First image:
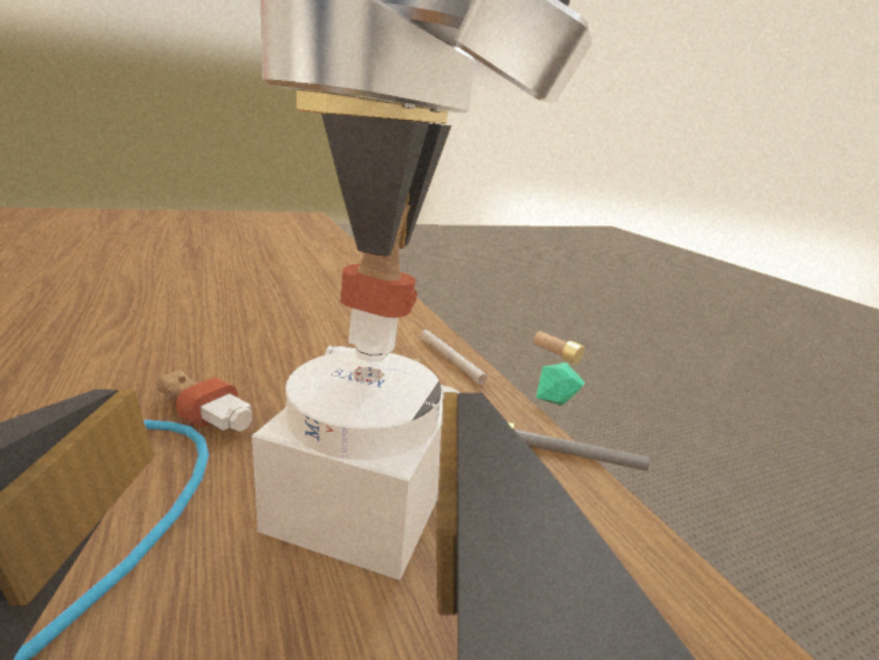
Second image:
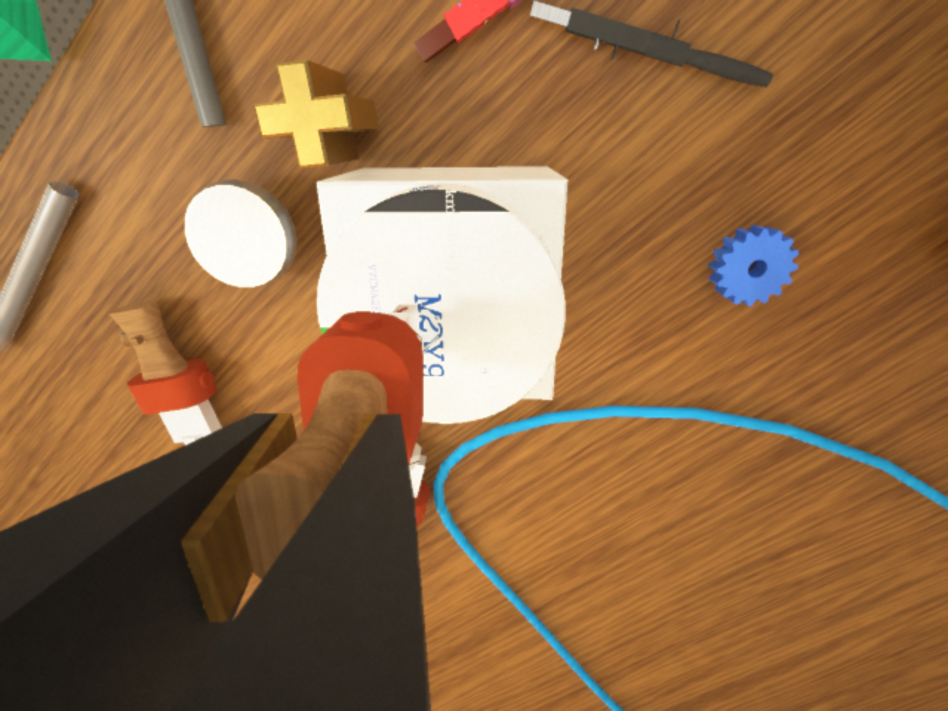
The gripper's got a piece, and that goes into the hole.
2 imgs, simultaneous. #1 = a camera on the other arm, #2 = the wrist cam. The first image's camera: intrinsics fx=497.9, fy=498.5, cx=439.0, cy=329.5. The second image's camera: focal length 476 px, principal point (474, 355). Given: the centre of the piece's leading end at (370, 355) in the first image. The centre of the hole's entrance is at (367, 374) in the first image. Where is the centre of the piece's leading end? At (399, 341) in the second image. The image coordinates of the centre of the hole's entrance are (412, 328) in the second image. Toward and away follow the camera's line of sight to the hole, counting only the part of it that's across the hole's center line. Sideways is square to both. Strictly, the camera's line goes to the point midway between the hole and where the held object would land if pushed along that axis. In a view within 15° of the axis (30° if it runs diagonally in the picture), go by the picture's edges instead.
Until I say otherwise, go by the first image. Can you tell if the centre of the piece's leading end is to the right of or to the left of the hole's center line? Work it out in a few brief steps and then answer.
Tip at (370, 355), hole at (367, 374)
Gap along the axis ≈ 9.4 mm
Pushed straight in, it lands at (369, 372)
Its miss has a component of 1.6 px right
Scale that way ≈ 2.01 px/mm
Offset = 1.6 / 2.01 = 0.8 mm
Answer: right

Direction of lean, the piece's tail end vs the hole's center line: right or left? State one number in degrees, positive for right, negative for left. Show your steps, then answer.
Tip at (370, 355)
50 mm back along its center line: (381, 258)
If it were straight, that would be at (374, 257)
The difference has a component of 6.5 px right
At about 2.2 px/mm, that's 6.5 / 2.2 = 3.0 mm
Its tail end leans asin(3.0 / 50) = 3° that way, so its tip points left
Answer: 3

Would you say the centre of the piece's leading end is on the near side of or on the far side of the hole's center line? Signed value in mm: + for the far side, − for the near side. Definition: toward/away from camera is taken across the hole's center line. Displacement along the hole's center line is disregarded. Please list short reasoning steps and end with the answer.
The first image: tip at (370, 355), hole at (367, 374)
The second image: tip at (399, 341), hole at (412, 328)
Let g be the gap along the axis, d the offset away from the first image's camera, and s the offset to the right in the first image
s ≈ 0.8 mm
In the first image it looks 9.3 mm out along the axis: 0.88 g + 0.48 d = 9.3
In the second image it looks -2.0 mm across the axis (right is positive): -0.68 d - 0.73 s = -2.0
Solving: g = 9.4 mm, d = 2.1 mm
Answer: 2.1
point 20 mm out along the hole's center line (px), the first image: (369, 338)
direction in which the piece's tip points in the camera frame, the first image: [-0.15, 0.92, 0.37]
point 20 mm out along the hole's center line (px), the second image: (400, 357)
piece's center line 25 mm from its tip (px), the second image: (377, 379)
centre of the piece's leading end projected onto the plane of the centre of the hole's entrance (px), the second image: (404, 329)

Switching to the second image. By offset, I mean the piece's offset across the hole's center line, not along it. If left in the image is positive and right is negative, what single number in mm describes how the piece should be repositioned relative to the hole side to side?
-2.0 mm

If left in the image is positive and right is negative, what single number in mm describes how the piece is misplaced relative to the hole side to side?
+2.0 mm
